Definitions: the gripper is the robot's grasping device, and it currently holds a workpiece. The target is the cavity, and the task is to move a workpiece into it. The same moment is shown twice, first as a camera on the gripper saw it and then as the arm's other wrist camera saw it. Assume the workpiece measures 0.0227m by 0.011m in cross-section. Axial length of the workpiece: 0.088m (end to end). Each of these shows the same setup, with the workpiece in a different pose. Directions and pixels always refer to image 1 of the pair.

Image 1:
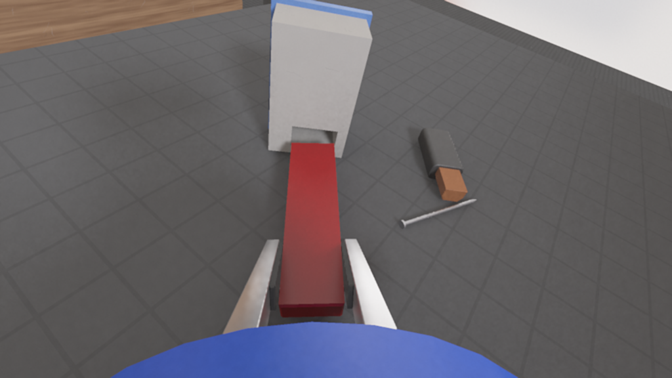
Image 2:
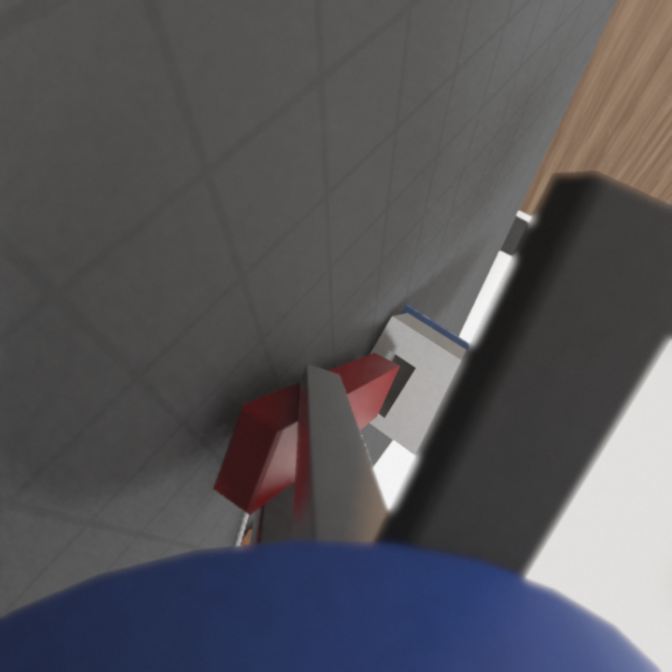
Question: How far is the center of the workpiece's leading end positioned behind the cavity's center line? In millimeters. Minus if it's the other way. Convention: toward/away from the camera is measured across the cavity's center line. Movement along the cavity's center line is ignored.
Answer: 1.9

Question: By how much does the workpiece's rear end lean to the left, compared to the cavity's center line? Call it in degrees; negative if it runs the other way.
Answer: 0.0

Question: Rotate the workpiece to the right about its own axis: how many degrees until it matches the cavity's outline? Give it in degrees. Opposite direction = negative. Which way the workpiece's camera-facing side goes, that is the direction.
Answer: 6.9

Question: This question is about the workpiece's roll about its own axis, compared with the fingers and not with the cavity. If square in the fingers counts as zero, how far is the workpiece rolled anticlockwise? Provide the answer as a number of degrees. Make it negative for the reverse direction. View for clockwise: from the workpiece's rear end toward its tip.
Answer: 0.0

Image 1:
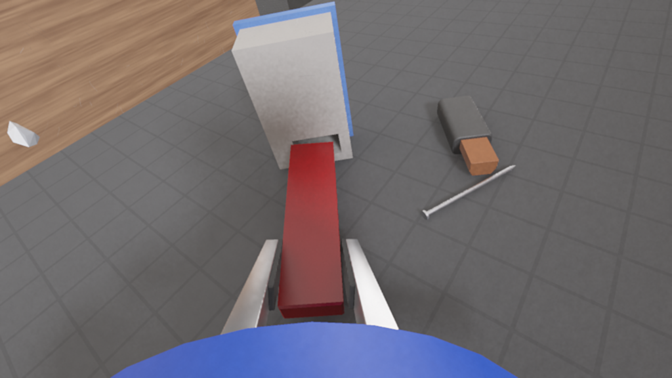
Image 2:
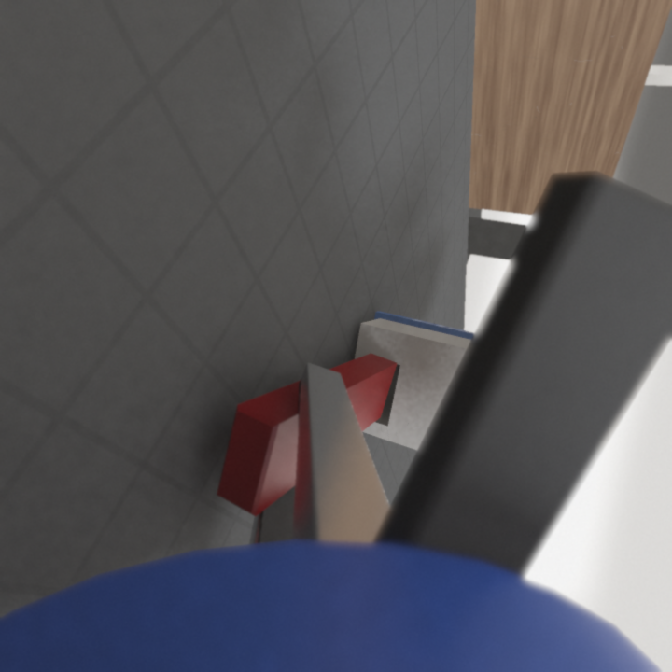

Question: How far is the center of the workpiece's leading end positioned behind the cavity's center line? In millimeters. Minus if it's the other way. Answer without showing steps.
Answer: 1.3

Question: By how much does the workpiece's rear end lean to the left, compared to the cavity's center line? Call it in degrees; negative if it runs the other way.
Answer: 0.9

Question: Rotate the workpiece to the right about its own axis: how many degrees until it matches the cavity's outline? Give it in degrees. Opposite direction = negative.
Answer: -5.4

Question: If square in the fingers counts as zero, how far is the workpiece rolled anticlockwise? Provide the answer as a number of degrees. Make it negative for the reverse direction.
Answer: 6.9

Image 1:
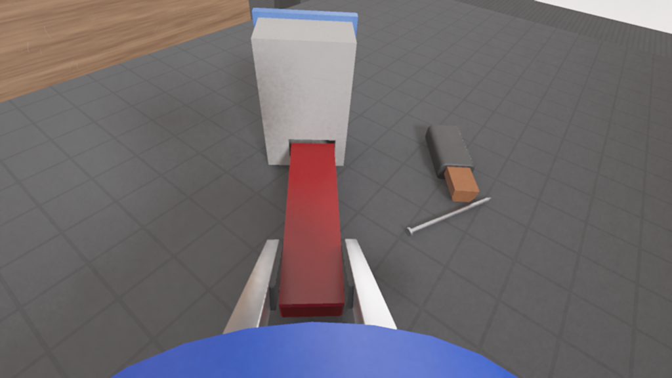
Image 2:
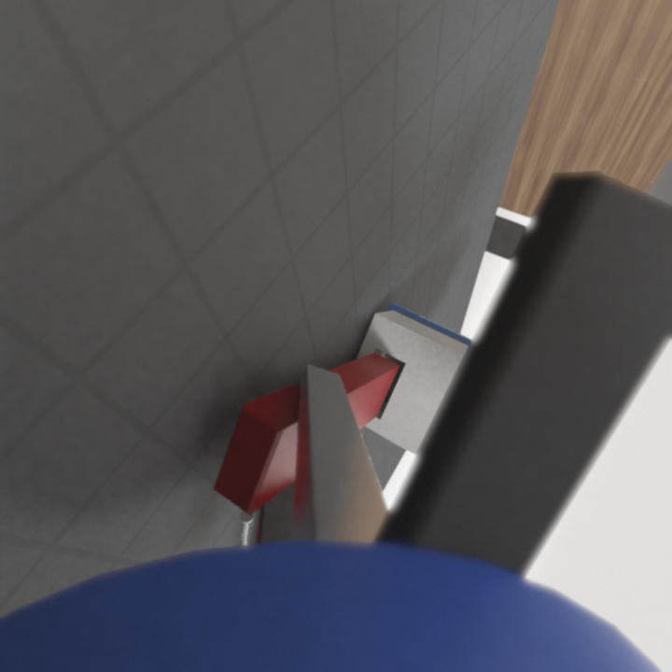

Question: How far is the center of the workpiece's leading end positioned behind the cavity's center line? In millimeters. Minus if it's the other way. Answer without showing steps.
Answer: 0.6

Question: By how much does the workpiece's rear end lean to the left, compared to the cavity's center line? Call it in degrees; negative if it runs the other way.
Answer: 0.0

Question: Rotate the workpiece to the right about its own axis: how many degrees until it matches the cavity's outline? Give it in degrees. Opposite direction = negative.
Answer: 0.0

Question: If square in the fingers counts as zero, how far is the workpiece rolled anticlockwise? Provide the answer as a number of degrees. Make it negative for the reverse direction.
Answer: 0.0
